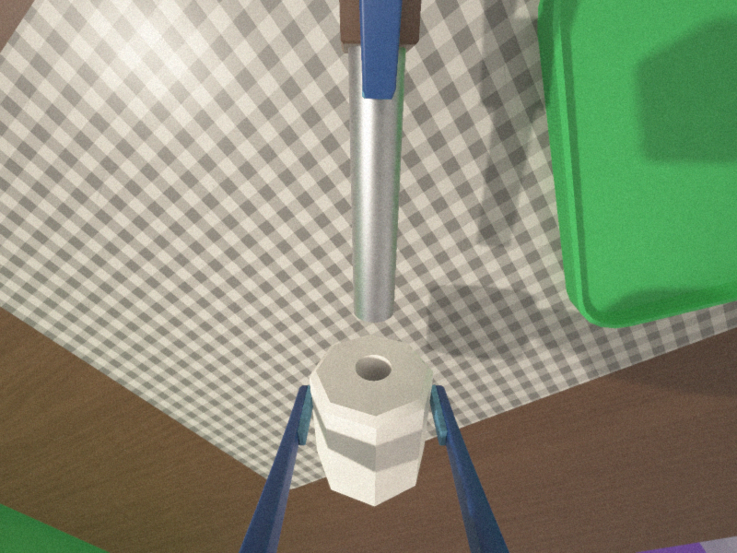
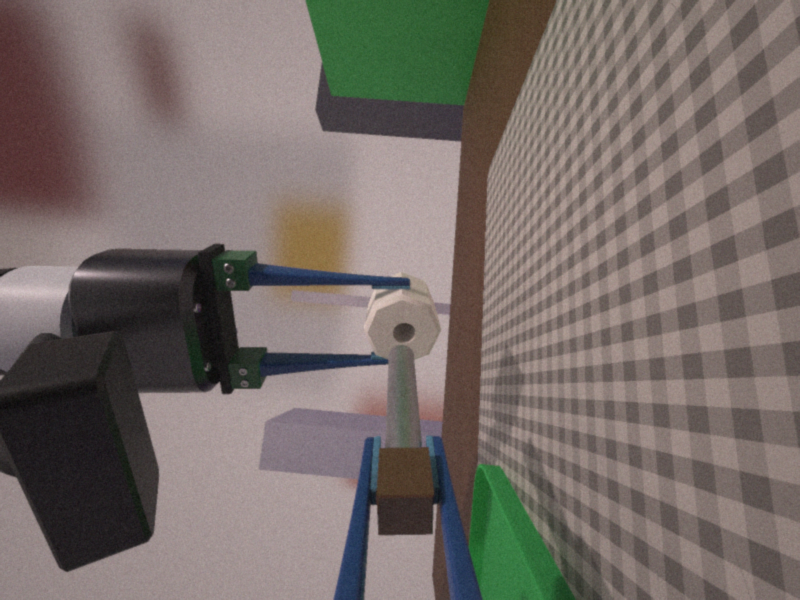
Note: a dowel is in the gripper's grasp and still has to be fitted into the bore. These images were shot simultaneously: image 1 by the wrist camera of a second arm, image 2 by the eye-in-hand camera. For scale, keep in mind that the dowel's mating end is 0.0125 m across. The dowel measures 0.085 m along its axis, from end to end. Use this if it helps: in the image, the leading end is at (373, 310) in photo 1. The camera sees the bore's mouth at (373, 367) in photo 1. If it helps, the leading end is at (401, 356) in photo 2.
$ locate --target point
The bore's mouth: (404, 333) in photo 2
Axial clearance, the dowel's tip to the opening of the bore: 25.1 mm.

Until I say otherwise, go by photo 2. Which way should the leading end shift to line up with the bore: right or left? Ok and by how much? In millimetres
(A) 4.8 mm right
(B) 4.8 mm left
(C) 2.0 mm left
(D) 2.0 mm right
D
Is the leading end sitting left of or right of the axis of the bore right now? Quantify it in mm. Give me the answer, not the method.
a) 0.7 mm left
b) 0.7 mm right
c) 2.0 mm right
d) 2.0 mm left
d
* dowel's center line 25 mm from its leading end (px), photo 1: (374, 234)
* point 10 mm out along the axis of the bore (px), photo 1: (373, 344)
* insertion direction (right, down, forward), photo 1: [0.00, 0.88, 0.47]
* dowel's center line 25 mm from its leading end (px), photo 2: (402, 386)
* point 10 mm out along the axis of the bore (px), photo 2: (404, 341)
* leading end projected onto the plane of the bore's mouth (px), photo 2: (400, 332)
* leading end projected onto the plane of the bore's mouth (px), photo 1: (373, 371)
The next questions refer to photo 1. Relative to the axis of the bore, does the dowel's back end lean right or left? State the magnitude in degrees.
0 degrees
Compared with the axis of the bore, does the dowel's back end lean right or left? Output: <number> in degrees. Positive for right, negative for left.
0
